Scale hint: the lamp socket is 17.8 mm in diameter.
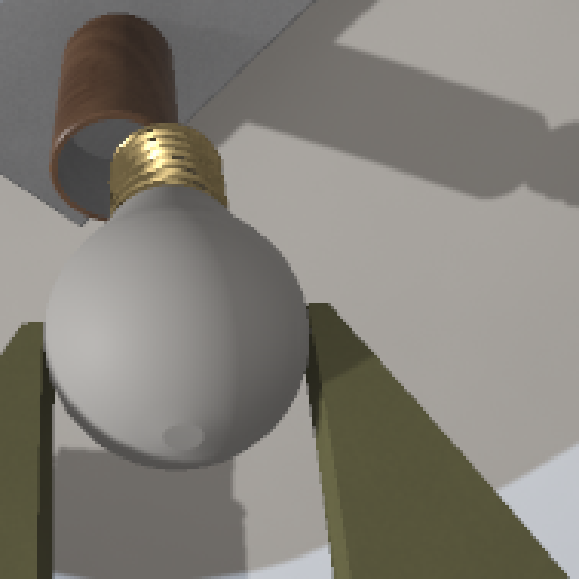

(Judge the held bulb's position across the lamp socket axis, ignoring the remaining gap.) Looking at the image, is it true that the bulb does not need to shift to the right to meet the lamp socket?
Yes
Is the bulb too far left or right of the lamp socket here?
right
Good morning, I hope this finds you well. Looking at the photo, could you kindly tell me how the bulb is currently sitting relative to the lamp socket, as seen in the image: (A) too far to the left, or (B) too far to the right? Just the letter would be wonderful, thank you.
B
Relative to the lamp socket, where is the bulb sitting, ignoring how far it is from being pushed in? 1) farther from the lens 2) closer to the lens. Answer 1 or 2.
2
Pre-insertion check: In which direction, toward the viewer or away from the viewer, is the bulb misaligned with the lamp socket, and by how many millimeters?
Toward the viewer, 1 mm
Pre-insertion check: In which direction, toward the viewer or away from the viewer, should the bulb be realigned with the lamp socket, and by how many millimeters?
Away from the viewer, 1 mm
